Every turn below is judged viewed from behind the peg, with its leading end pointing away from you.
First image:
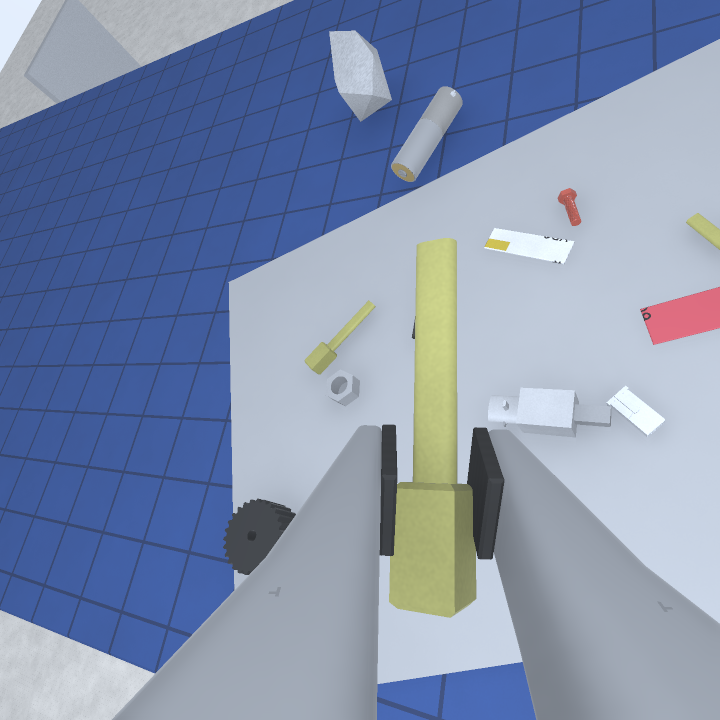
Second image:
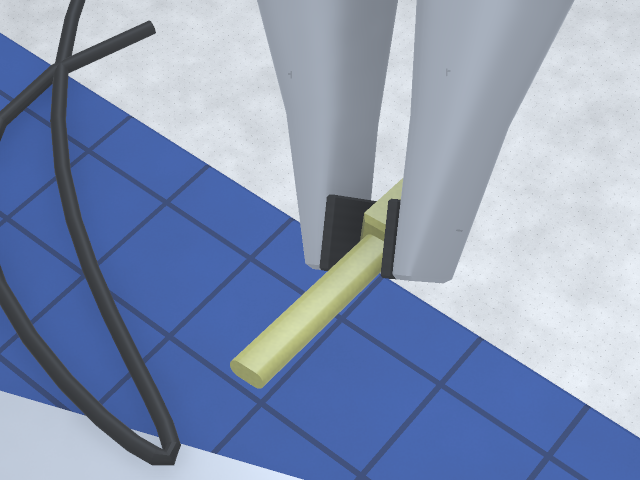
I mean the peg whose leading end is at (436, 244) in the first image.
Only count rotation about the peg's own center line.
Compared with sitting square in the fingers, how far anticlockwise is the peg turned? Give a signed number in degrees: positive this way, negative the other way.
27
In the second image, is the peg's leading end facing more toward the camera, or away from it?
Toward
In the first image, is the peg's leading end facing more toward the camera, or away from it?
Away
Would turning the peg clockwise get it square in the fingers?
Yes
